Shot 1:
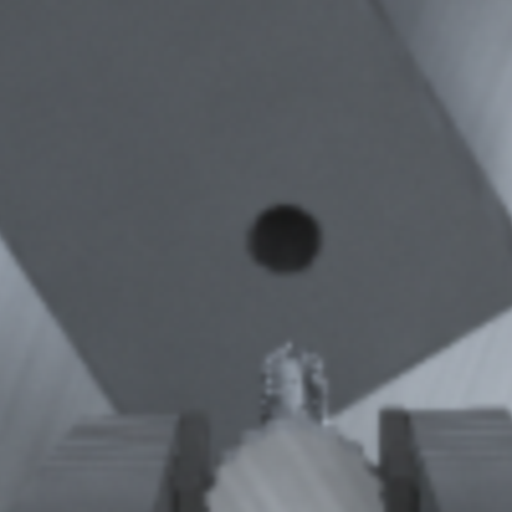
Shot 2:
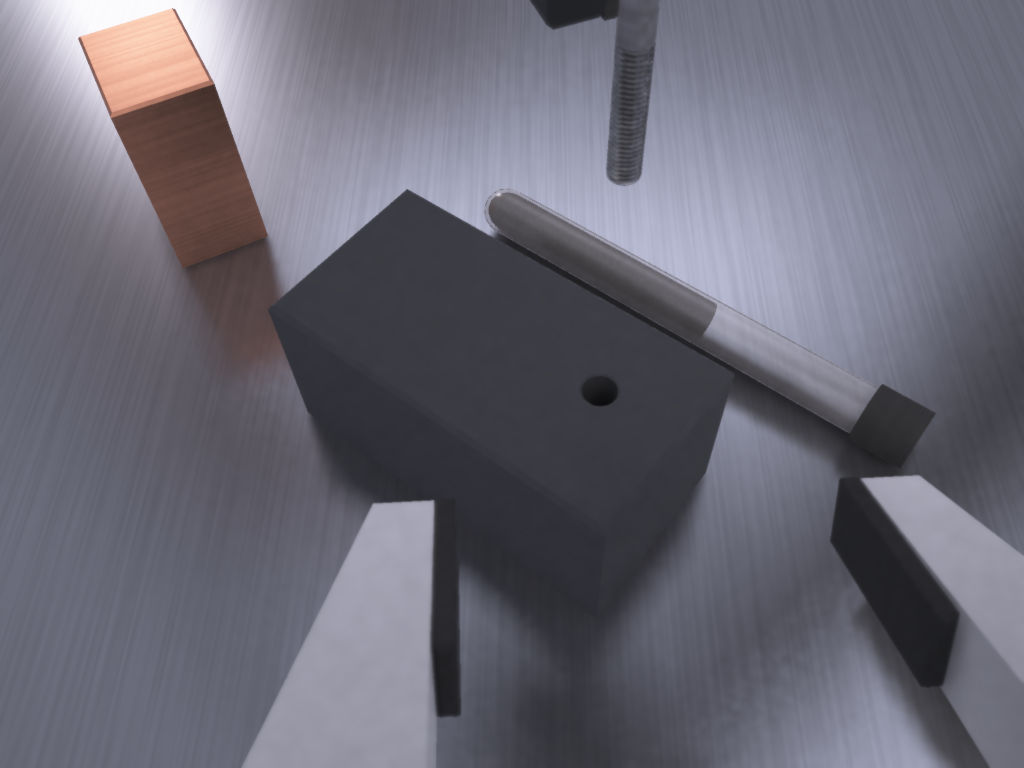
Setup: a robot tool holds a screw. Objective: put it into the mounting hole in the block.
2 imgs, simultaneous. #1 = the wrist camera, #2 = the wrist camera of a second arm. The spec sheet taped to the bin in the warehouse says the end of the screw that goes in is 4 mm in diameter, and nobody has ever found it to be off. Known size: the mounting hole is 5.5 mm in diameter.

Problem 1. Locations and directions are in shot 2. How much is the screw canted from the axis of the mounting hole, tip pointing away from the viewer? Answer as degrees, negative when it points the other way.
0

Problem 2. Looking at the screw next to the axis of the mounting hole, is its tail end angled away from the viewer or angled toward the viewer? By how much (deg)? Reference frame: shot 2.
0°
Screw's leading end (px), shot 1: (293, 375)
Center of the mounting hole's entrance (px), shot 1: (284, 240)
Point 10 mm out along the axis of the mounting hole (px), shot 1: (285, 265)
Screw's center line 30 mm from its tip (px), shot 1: (295, 507)
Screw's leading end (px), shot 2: (623, 174)
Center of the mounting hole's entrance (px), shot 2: (600, 389)
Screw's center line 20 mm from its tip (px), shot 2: (637, 15)
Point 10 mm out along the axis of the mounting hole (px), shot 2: (603, 350)
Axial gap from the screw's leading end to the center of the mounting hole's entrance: 43.4 mm
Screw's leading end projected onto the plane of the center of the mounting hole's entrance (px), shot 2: (603, 390)
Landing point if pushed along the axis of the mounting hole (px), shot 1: (290, 245)

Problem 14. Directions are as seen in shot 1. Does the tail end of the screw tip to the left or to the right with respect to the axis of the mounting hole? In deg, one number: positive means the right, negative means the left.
0
